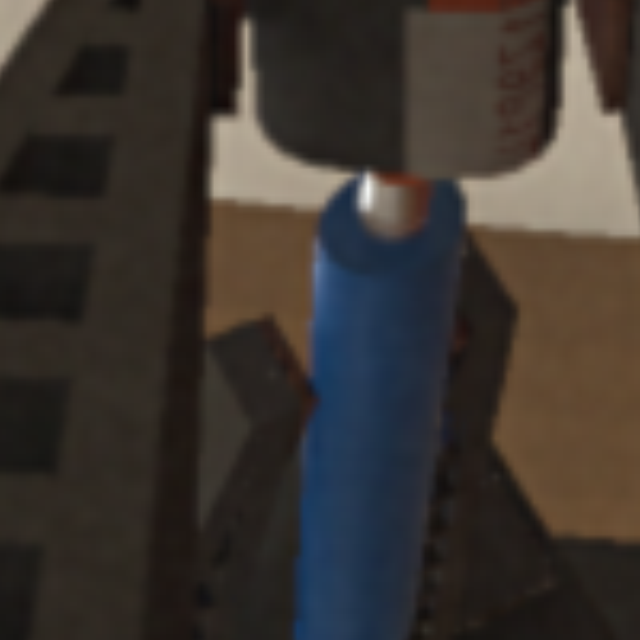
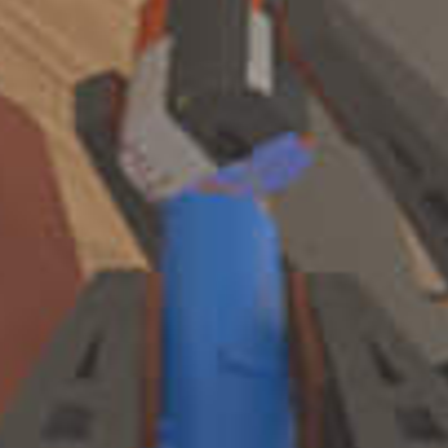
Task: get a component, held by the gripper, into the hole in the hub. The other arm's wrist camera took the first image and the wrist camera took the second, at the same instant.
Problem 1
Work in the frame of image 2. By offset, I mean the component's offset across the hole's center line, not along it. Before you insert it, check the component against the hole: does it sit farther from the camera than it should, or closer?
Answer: Farther
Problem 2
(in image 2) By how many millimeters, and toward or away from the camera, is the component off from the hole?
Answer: 1.3 mm away from the camera.
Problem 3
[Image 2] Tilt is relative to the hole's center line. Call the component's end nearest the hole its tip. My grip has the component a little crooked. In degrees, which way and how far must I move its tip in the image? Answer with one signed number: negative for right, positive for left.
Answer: -3.1°
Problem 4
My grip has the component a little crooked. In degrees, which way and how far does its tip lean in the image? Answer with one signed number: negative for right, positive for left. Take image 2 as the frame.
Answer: 3.1°
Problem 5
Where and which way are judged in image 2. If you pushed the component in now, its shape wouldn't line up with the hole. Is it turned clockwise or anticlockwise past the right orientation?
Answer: It's turned anticlockwise past it.
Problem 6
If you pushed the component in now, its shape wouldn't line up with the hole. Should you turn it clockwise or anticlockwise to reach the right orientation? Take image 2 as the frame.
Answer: Turn it clockwise.
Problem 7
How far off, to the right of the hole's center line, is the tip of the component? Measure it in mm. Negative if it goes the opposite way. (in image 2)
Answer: -1.4
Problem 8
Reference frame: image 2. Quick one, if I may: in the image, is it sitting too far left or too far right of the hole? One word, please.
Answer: left
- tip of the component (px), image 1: (398, 162)
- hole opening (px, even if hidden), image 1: (370, 89)
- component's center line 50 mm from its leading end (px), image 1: (361, 551)
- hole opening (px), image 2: (233, 145)
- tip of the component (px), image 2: (218, 193)
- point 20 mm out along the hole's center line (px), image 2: (228, 270)
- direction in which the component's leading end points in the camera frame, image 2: [-0.06, -0.58, 0.81]
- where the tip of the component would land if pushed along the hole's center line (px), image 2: (220, 153)
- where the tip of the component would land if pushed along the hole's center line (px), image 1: (397, 92)
